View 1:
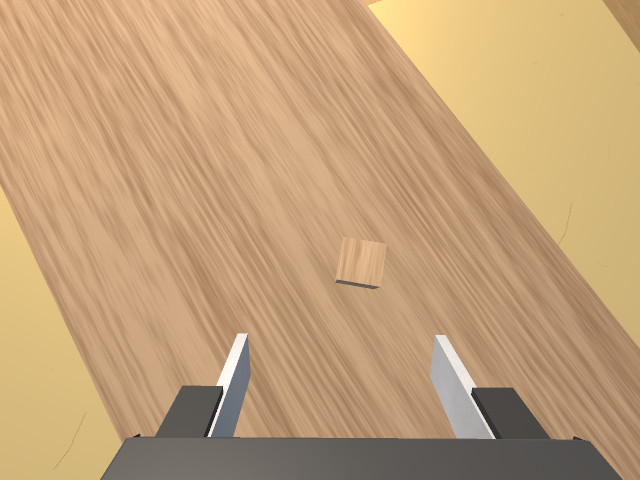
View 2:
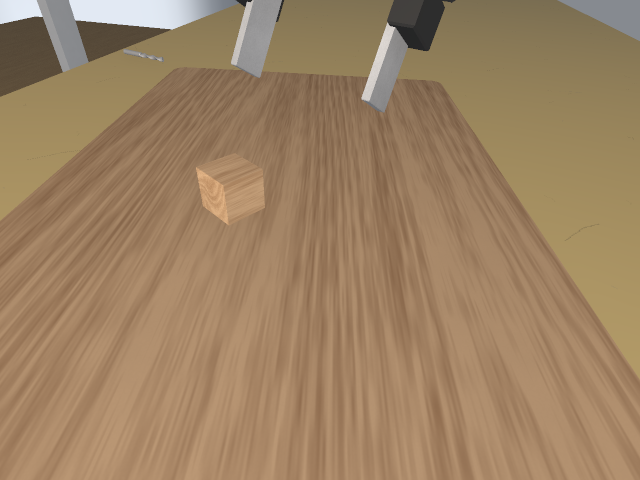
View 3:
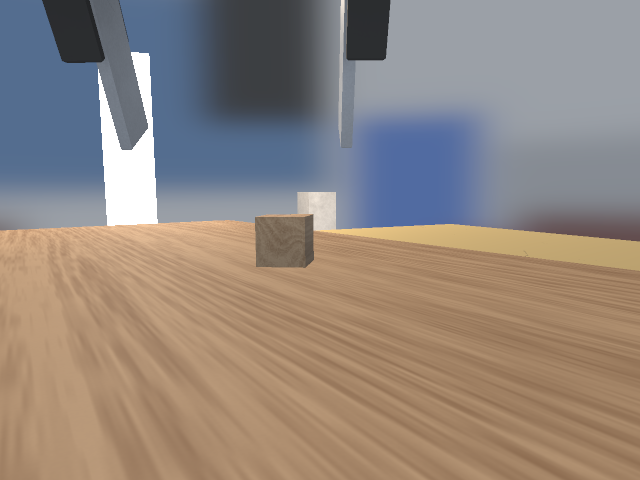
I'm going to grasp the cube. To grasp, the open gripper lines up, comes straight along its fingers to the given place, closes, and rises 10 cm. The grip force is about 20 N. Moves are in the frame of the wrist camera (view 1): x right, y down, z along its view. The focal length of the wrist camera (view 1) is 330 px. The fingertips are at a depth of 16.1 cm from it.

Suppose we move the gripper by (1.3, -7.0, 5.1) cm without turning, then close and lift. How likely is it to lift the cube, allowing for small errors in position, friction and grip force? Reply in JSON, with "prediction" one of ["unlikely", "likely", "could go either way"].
{"prediction": "unlikely"}

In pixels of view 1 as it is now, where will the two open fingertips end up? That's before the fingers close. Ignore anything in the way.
(286, 217) and (424, 218)
